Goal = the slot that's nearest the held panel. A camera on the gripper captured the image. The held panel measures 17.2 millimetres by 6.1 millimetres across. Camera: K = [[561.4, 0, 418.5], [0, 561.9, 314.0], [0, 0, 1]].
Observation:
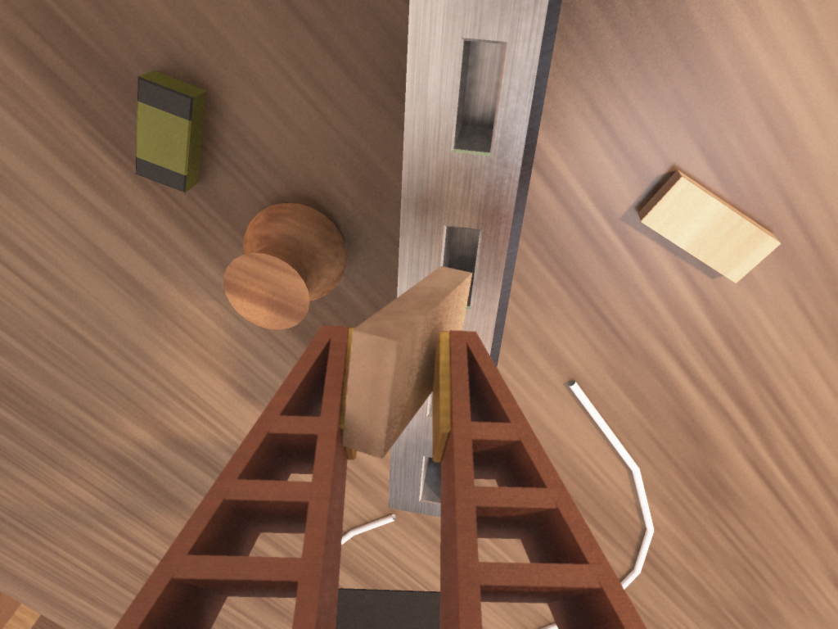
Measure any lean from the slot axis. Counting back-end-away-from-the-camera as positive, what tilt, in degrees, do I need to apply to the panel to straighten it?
14.1 degrees

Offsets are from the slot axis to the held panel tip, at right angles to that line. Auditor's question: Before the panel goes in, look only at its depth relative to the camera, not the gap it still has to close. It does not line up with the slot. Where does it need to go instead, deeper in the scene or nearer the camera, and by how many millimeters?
Nearer the camera, 4.3 mm

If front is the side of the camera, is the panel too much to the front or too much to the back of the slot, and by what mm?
Too much to the back, 4.3 mm.

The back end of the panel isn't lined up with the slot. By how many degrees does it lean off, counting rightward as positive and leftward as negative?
-12.1°

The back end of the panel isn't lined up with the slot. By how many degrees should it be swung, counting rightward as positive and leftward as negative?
+12.1°
